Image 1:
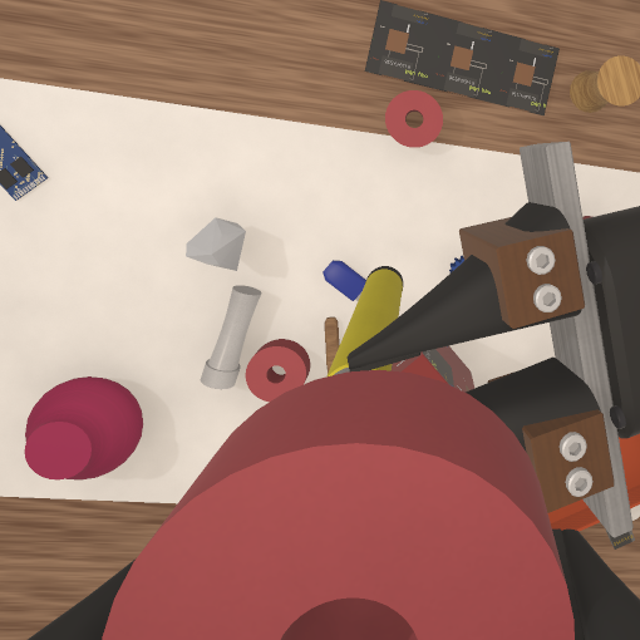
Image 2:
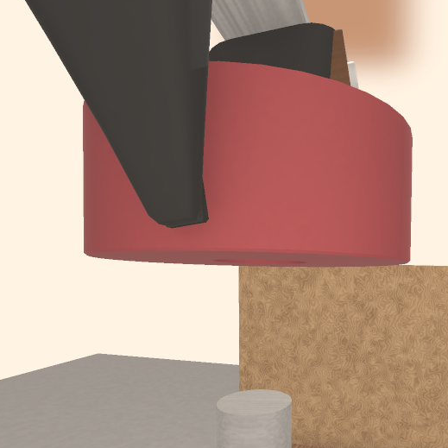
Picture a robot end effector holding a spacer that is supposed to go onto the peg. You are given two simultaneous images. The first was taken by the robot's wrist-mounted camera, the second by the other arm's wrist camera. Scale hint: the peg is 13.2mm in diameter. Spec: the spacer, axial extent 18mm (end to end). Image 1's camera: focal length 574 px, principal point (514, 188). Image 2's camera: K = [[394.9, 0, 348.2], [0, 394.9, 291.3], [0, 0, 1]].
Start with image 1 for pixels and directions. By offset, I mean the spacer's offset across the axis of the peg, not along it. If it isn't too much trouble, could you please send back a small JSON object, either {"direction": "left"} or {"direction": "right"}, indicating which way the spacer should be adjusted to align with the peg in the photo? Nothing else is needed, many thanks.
{"direction": "left"}
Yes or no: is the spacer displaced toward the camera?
Yes
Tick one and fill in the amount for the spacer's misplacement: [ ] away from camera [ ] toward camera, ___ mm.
Toward camera, 5 mm
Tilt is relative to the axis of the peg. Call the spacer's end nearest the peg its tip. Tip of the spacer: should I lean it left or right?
Left.
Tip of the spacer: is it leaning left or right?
Right.
